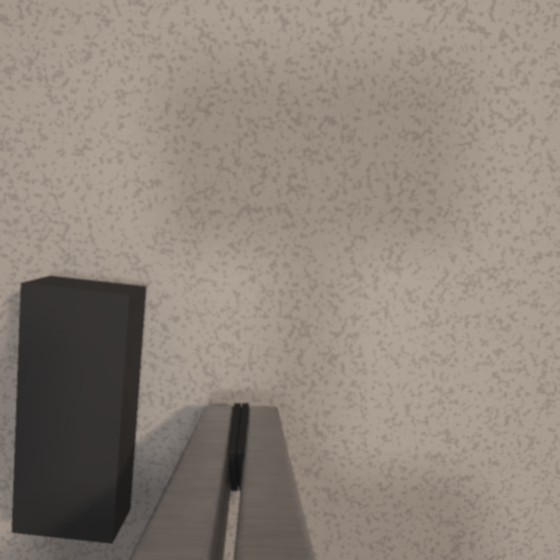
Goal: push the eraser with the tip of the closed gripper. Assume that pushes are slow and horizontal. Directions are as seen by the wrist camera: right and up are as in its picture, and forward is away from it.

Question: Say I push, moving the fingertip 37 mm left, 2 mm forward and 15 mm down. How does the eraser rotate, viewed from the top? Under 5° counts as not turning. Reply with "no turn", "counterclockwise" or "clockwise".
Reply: clockwise
